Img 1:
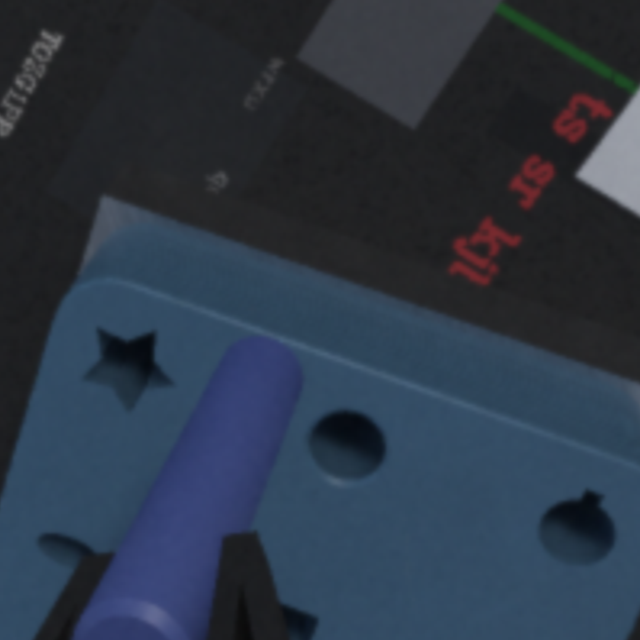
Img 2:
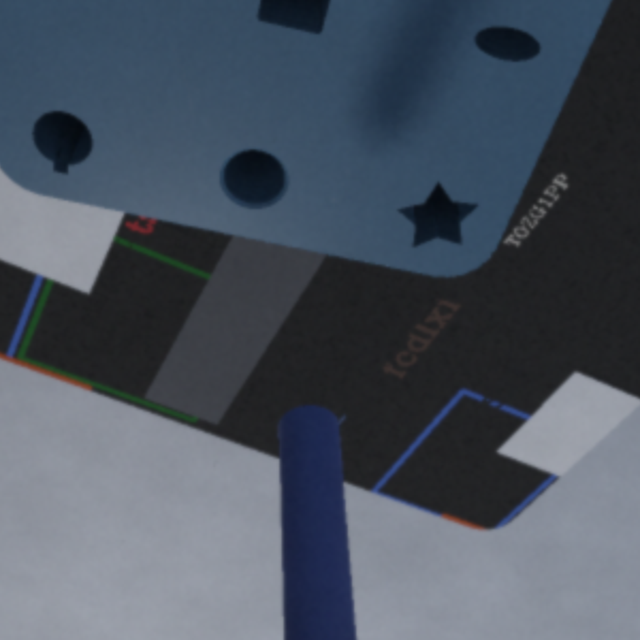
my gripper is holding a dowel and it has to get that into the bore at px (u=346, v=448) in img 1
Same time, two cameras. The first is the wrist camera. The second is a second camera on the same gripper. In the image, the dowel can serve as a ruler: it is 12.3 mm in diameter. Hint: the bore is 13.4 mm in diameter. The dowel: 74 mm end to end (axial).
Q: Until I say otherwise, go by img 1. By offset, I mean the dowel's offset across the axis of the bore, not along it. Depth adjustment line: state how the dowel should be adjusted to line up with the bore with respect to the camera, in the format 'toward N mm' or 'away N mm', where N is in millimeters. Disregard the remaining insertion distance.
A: away 30.2 mm
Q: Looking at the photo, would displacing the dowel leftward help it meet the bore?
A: No
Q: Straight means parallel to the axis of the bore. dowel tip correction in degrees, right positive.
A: -4
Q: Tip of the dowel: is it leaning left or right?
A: Right.
